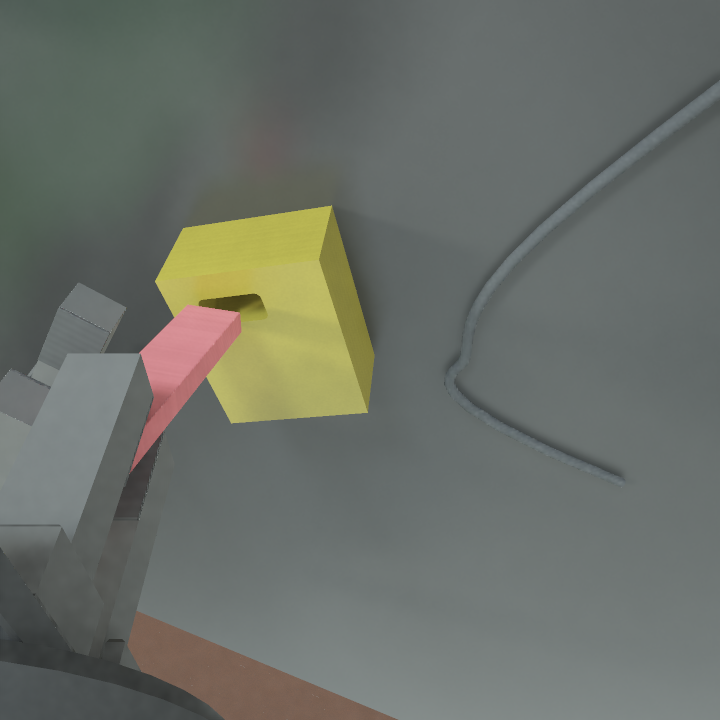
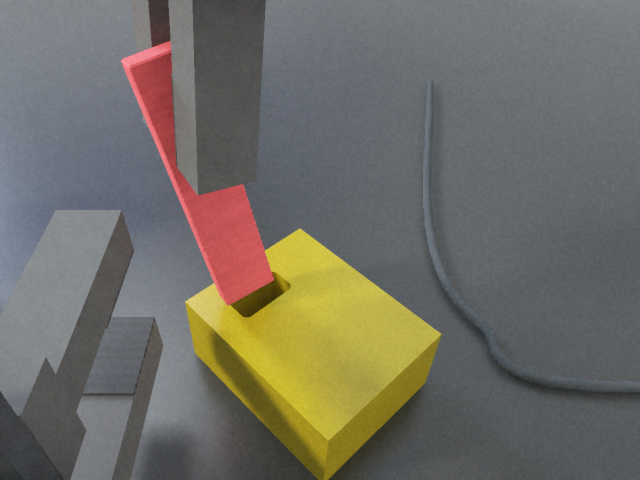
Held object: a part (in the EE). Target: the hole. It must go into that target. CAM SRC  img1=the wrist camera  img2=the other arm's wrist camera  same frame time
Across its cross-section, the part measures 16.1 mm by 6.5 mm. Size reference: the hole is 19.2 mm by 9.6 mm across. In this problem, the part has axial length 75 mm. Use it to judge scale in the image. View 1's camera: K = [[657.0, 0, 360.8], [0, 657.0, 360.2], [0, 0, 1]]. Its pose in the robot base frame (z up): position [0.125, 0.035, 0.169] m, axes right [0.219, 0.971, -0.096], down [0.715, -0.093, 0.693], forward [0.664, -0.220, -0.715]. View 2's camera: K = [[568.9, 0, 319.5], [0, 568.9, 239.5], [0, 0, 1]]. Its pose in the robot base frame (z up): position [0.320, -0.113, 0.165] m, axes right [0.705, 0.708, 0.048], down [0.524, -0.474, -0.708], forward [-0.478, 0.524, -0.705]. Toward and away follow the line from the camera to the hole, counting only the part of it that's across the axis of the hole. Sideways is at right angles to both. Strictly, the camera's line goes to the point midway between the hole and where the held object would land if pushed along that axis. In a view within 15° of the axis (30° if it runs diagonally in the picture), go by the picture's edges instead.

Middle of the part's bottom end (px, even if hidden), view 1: (214, 317)
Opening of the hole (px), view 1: (233, 309)
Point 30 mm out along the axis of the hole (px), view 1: (205, 384)
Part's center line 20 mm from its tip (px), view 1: (182, 354)
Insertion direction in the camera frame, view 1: [0.10, -0.69, 0.71]
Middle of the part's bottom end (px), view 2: (247, 287)
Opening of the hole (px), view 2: (260, 293)
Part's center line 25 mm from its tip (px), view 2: (223, 224)
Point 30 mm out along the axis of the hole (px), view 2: (257, 223)
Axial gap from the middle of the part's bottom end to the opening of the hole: 4.7 mm
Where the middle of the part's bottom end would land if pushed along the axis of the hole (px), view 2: (247, 297)
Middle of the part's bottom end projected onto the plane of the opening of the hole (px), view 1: (218, 307)
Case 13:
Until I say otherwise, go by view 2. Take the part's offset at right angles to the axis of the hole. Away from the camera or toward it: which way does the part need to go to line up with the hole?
away
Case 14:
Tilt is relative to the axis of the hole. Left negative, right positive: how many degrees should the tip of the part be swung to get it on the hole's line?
-12°
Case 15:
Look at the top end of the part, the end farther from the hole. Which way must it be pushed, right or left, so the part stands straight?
Right
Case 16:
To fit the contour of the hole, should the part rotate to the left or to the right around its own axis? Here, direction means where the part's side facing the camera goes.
Right
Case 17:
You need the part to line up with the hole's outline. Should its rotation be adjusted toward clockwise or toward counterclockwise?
It should be adjusted toward counterclockwise.
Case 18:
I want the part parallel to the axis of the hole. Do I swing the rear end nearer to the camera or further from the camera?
Nearer
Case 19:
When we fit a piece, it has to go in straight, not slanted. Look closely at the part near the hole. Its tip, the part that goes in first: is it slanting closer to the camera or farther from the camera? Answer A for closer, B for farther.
A
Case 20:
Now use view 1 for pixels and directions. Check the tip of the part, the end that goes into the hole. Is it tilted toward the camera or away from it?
Away from it
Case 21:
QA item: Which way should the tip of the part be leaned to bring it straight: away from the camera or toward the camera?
The tip should be leaned 7° toward the camera.
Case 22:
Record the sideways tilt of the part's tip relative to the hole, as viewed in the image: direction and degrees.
Right, 12°
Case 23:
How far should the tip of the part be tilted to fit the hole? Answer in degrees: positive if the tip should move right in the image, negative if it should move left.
-12°
